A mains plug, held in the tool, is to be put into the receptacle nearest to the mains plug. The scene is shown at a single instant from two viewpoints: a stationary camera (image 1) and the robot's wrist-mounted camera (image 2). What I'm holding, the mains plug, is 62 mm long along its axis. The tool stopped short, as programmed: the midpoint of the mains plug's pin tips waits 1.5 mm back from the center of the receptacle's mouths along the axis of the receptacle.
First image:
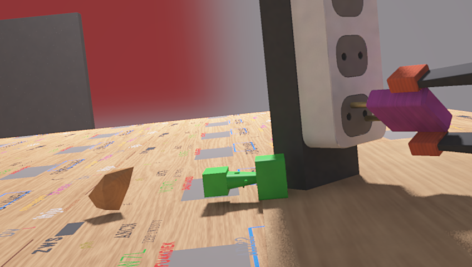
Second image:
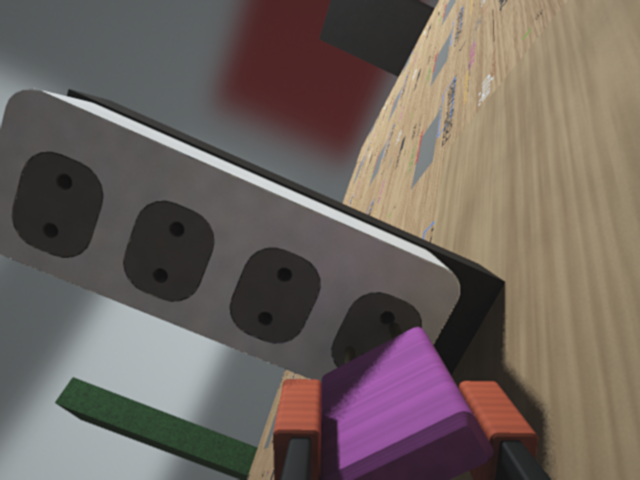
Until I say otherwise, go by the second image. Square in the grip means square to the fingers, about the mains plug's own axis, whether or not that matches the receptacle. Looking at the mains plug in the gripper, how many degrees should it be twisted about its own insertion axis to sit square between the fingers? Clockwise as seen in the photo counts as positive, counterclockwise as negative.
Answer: 31°
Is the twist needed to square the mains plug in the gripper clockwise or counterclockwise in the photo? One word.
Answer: clockwise
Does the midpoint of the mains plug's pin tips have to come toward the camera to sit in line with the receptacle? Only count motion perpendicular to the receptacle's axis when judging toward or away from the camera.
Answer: No
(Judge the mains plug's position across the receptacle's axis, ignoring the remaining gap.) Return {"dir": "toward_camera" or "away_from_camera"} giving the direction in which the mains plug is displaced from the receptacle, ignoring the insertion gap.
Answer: {"dir": "toward_camera"}
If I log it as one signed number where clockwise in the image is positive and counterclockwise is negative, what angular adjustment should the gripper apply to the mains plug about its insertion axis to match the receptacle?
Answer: -36°
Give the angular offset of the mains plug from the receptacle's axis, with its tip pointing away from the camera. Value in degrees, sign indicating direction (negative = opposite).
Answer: 0
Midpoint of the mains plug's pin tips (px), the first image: [358, 112]
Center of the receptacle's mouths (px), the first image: [357, 115]
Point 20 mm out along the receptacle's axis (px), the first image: [381, 114]
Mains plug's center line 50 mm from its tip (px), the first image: [422, 110]
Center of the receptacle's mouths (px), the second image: [376, 339]
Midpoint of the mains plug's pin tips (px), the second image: [371, 339]
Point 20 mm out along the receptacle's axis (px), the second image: [384, 368]
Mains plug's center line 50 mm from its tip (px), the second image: [396, 436]
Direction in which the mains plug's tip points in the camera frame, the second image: [0.01, -0.21, 0.98]
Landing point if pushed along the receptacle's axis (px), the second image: [371, 337]
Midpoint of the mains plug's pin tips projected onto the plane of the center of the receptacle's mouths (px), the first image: [356, 112]
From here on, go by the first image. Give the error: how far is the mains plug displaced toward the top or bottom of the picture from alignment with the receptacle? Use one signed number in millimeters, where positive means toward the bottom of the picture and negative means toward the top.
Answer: -2 mm
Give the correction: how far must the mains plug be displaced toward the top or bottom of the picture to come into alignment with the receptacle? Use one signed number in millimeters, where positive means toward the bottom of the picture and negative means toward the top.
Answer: +2 mm
